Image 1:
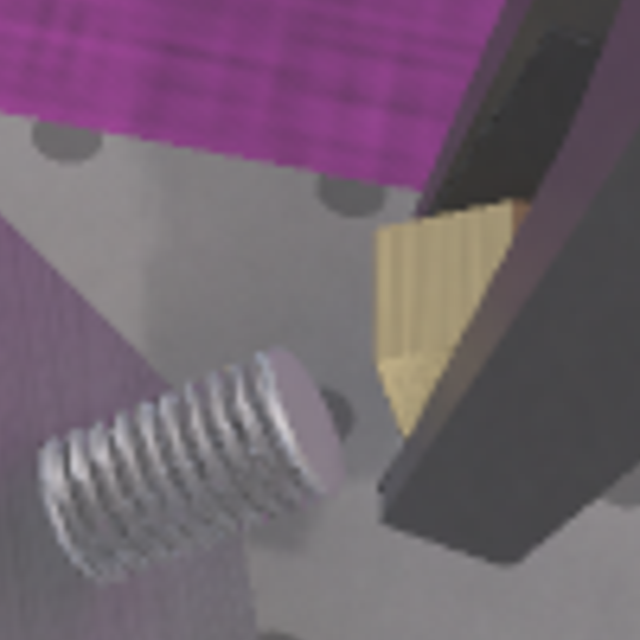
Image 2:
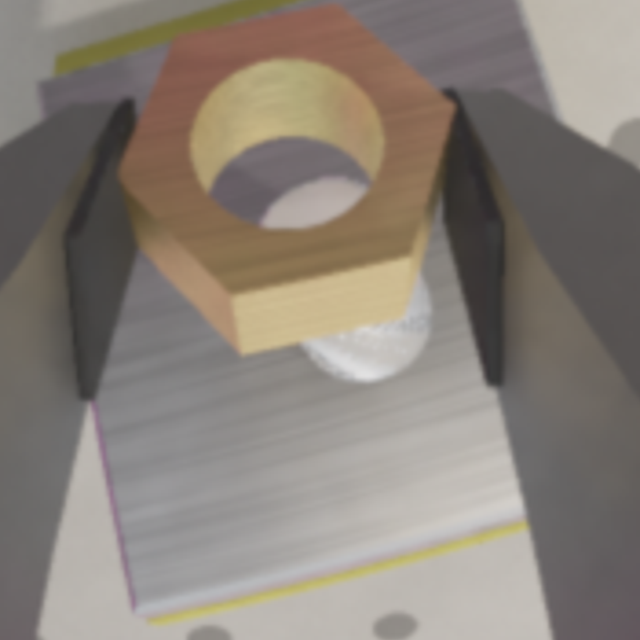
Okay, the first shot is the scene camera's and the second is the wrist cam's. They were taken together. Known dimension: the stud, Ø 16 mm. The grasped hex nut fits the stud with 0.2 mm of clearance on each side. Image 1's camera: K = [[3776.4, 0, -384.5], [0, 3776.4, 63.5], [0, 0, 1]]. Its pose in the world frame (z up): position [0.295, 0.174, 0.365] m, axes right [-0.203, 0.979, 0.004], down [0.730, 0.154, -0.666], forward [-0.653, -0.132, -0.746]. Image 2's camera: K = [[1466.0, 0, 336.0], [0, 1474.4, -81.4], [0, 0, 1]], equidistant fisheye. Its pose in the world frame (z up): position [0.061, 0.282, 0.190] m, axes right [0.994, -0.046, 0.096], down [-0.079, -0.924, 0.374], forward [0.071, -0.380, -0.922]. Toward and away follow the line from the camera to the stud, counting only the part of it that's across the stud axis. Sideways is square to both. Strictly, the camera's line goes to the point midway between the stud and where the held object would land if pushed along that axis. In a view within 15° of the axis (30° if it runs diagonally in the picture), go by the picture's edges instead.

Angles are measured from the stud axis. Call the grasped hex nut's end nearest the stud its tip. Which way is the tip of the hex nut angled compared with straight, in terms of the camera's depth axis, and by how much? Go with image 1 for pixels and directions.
Away from the camera, 4°
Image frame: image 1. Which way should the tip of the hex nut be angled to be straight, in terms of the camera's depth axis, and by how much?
Toward the camera, 4°
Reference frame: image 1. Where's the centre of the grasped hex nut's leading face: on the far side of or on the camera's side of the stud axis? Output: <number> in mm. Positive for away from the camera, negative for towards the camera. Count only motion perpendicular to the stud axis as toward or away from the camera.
0
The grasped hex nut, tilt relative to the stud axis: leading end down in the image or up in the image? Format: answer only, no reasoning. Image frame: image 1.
Up
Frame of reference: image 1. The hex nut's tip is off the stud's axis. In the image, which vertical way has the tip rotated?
Up
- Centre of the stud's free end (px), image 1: (309, 419)
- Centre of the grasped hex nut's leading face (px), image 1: (424, 363)
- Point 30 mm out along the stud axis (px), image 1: (596, 304)
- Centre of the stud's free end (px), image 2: (325, 249)
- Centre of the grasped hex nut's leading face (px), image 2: (292, 212)
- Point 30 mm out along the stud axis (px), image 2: (259, 135)
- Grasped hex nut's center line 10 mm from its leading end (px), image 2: (288, 161)
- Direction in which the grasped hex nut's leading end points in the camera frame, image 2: [0.01, 0.61, 0.79]
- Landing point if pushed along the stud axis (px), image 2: (317, 254)
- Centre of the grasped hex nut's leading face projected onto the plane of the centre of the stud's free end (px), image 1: (306, 410)
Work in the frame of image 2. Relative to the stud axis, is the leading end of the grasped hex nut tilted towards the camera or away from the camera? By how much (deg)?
Towards, 1°
